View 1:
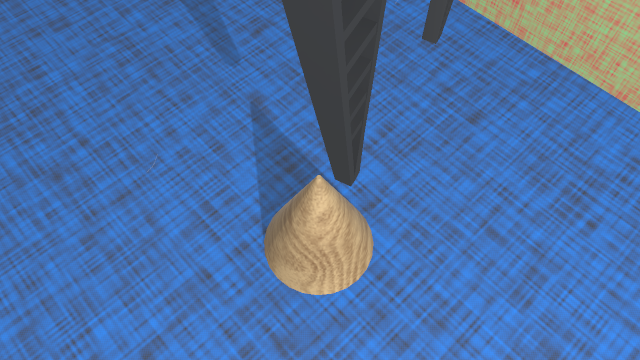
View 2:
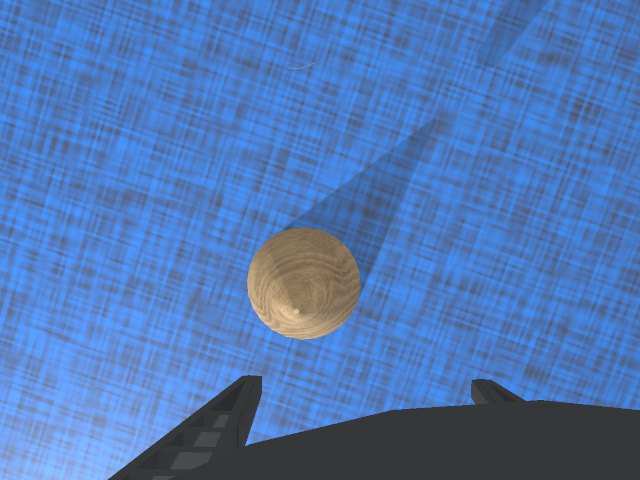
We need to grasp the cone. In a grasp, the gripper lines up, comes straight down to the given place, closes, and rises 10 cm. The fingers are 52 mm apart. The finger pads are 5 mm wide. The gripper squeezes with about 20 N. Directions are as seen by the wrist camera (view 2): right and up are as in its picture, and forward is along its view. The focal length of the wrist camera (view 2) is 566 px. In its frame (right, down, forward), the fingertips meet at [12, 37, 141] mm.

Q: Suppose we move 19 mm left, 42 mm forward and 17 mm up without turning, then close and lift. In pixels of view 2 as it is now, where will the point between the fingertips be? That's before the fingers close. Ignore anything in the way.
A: [297, 301]

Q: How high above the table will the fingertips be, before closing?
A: 29 mm

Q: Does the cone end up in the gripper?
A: Yes.

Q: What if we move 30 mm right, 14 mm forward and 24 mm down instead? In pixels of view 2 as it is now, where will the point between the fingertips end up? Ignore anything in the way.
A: [472, 462]

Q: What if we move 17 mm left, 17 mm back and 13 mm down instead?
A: [293, 464]

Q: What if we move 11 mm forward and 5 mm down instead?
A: [362, 393]

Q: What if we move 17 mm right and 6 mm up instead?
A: [433, 361]

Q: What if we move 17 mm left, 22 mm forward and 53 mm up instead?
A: [300, 183]

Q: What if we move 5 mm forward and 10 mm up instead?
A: [364, 341]

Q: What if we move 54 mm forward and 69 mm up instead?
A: [353, 147]
